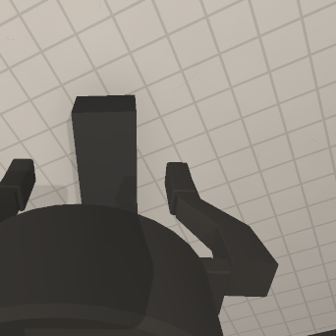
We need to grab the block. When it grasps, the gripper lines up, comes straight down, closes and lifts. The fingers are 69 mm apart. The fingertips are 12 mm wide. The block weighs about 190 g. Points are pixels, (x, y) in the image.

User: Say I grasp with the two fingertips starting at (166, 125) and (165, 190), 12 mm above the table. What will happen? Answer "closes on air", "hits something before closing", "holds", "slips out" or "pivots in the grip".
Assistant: closes on air
